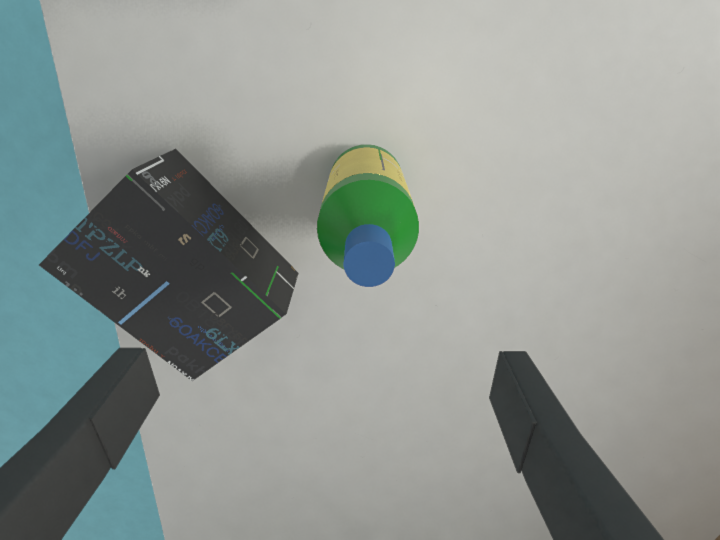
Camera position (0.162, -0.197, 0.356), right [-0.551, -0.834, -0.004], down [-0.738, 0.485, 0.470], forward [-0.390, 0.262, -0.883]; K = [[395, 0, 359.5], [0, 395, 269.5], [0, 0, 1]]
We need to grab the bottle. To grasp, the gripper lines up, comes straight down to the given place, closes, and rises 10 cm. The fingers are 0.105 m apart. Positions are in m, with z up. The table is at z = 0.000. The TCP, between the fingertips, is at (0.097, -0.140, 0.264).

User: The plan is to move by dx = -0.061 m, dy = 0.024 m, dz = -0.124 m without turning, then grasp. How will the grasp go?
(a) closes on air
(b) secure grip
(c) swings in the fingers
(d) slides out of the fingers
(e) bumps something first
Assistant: a
